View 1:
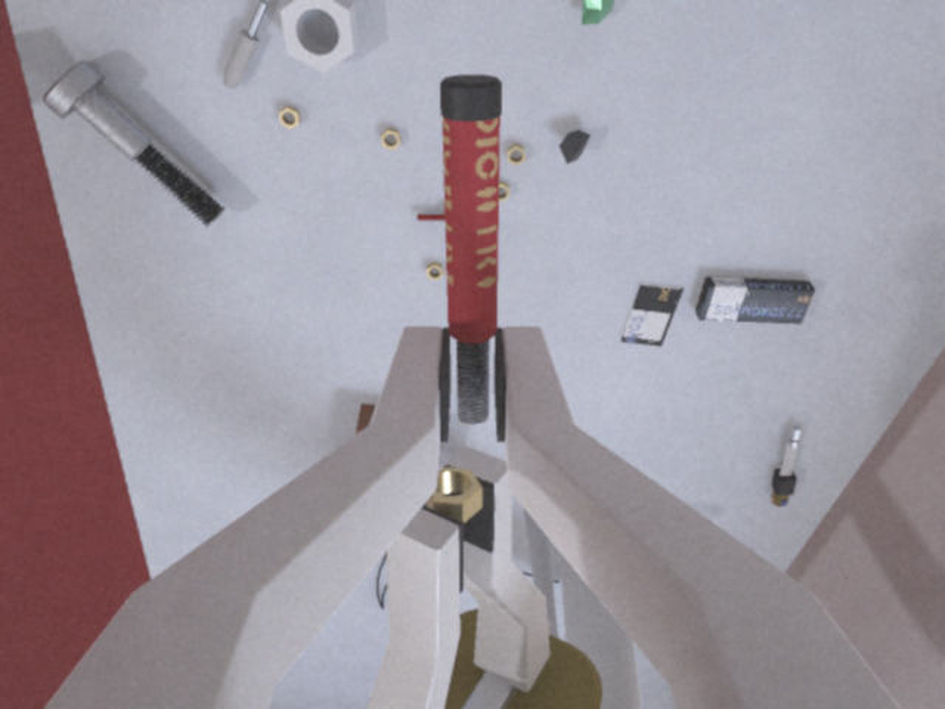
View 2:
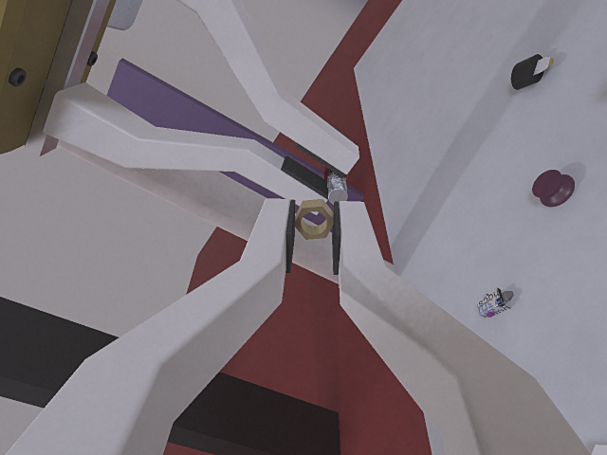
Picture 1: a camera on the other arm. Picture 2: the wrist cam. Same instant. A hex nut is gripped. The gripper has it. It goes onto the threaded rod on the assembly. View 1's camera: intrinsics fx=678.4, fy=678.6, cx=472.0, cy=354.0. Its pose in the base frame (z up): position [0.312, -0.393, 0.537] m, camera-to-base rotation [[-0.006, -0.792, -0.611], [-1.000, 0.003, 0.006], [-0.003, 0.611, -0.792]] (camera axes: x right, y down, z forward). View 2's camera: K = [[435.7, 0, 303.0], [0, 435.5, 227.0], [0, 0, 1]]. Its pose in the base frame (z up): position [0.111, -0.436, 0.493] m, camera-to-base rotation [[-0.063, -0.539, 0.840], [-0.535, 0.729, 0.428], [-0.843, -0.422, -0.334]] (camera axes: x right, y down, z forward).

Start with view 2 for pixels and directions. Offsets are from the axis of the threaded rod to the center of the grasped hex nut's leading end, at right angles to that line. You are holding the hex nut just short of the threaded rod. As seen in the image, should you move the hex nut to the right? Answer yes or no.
Yes
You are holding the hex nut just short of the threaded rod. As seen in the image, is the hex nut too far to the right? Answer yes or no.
No
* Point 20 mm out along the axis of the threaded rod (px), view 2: [340, 230]
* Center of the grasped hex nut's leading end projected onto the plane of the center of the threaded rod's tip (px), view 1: [451, 435]
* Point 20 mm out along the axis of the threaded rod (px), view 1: [473, 497]
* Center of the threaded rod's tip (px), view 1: [473, 416]
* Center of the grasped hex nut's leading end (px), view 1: [452, 483]
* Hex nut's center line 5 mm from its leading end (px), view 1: [453, 503]
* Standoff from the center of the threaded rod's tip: 11.2 mm
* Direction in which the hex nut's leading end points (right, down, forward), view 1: [-0.02, -0.86, -0.50]
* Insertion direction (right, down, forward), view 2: [0.04, -0.48, 0.87]
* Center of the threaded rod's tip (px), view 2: [337, 197]
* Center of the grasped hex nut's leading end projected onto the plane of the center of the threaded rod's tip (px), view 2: [314, 197]
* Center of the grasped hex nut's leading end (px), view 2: [314, 215]
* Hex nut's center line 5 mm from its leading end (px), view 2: [314, 223]
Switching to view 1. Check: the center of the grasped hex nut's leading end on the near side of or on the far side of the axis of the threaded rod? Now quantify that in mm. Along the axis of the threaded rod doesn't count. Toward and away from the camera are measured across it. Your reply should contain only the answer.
Near side, 5.6 mm
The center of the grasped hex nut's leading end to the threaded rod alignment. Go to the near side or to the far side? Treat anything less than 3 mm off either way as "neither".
Far side
